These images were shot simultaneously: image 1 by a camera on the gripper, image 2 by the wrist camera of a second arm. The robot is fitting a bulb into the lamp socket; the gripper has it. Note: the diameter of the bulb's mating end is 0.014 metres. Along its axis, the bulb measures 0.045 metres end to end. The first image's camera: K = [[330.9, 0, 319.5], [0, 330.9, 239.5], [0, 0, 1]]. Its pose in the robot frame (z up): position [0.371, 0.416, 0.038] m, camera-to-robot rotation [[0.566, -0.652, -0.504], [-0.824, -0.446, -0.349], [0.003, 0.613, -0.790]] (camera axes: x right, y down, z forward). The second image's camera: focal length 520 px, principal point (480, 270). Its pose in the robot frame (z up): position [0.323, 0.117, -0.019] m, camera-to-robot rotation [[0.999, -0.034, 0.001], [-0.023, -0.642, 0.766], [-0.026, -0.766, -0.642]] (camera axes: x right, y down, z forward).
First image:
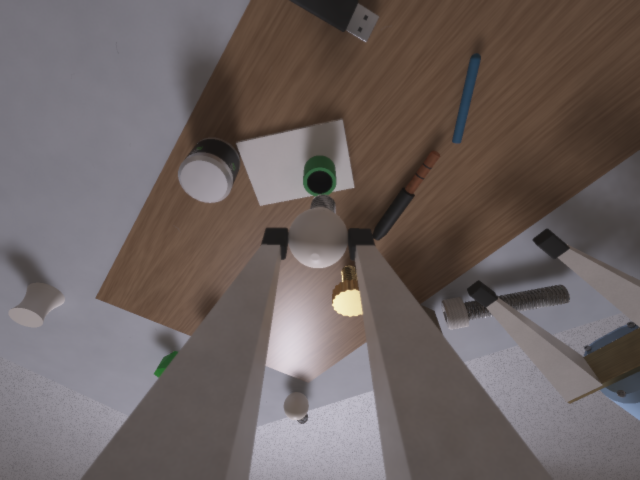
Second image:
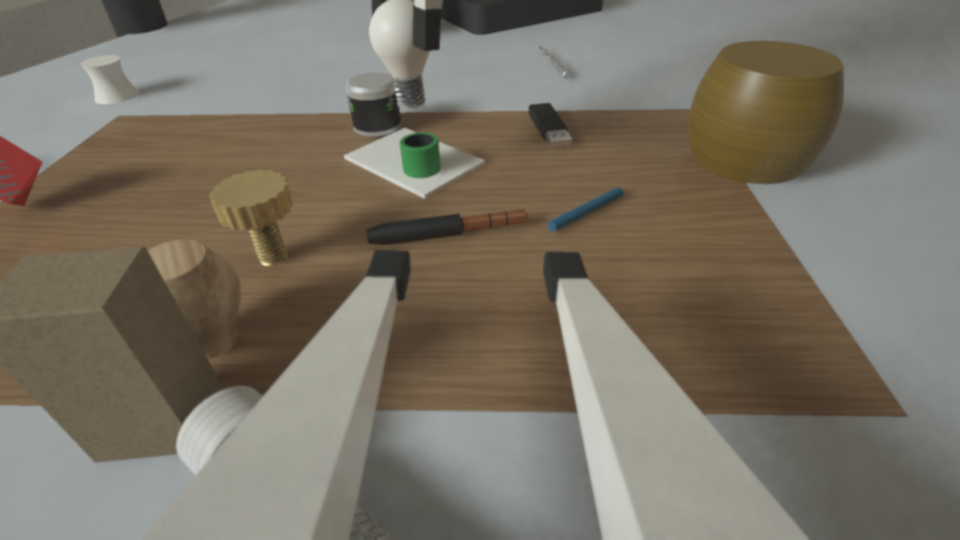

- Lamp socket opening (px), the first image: (319, 182)
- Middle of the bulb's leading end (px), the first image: (323, 204)
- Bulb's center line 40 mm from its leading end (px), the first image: (316, 249)
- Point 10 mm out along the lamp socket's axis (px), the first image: (319, 190)
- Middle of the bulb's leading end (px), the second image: (411, 103)
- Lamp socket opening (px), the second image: (418, 140)
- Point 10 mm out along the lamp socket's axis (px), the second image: (416, 121)
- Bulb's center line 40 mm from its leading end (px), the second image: (398, 12)
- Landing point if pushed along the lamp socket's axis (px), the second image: (416, 143)
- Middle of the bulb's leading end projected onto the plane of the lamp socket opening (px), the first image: (323, 186)

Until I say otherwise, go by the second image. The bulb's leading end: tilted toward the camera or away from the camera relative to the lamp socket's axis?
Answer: Toward

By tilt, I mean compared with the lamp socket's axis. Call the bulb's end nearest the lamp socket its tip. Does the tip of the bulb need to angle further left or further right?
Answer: Further left

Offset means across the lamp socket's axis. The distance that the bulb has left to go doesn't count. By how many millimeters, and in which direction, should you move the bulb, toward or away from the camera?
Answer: 3.0 mm away from the camera
